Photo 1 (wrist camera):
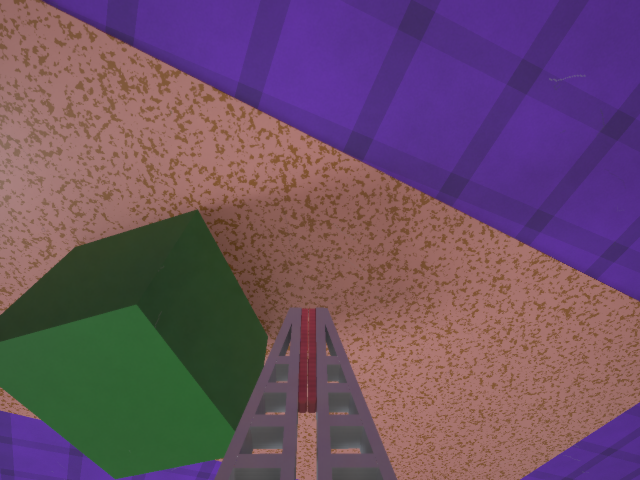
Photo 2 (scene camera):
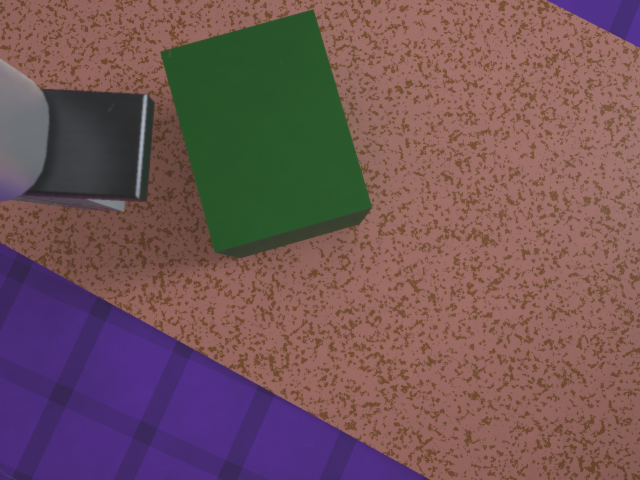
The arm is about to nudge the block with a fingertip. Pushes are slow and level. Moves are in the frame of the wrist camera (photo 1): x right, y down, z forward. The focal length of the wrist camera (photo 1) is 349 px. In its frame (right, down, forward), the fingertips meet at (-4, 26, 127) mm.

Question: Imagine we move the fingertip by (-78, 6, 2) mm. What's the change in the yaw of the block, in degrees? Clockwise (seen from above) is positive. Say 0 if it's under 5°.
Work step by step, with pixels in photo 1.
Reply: The push goes from (308, 312) to (97, 328).
In photo 1, it goes mostly left.
The center of mass is at (156, 342). Projected to the push's height, it's at (143, 370).
The push's line passes above the center of mass.
Pushing left, above the center of mass, turns it counterclockwise.
Answer: -42

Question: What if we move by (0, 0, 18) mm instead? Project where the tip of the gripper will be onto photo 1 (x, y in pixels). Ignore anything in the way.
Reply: (309, 304)

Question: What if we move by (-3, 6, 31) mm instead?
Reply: (305, 310)

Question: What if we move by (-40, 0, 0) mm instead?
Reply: (198, 312)

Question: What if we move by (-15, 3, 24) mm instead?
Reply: (275, 307)
